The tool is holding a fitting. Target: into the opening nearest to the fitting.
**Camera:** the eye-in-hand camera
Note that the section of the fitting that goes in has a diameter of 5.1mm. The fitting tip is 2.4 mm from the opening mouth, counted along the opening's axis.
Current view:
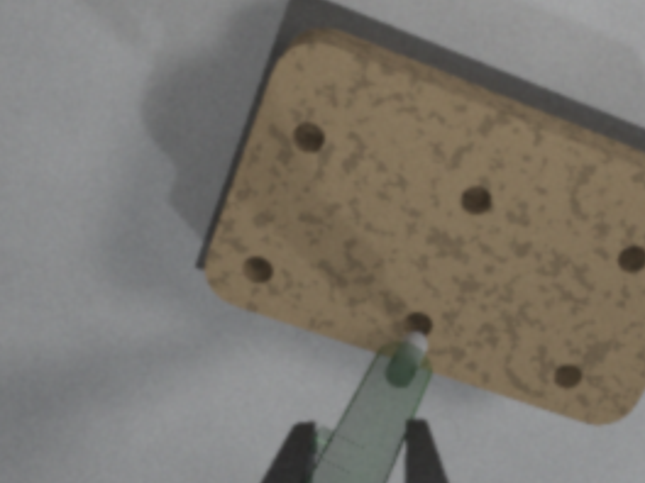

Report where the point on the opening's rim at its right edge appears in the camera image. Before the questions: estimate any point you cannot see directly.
[432, 325]

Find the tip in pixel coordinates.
[416, 339]

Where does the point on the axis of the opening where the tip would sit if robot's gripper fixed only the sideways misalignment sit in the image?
[417, 332]

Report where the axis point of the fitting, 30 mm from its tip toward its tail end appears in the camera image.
[368, 437]

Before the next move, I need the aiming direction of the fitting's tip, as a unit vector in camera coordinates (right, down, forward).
[0.22, -0.33, 0.92]

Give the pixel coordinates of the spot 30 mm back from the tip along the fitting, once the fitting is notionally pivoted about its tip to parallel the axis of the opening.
[415, 444]

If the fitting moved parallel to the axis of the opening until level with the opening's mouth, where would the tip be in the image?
[416, 332]

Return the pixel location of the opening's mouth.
[417, 325]

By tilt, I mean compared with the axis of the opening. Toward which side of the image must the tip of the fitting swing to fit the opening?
Left
